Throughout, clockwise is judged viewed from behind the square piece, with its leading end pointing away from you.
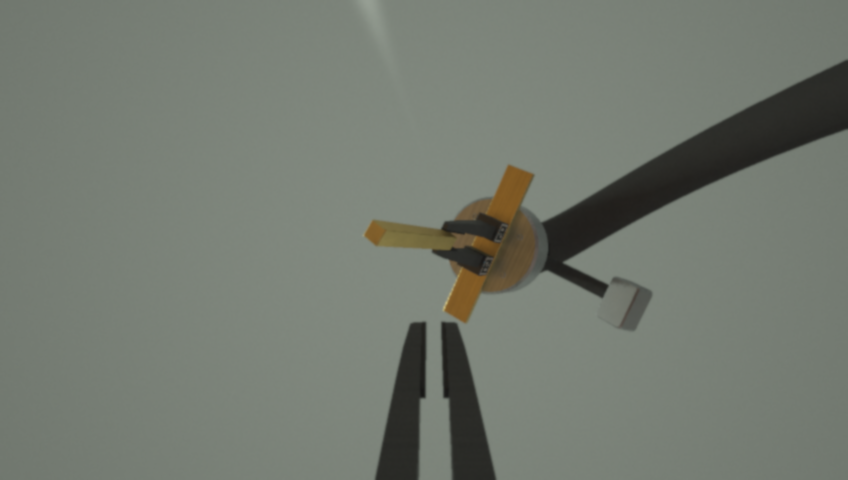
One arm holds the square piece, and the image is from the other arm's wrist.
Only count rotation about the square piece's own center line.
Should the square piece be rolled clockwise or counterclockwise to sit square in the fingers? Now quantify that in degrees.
10° clockwise
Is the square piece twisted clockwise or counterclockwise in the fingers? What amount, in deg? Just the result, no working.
10° counterclockwise
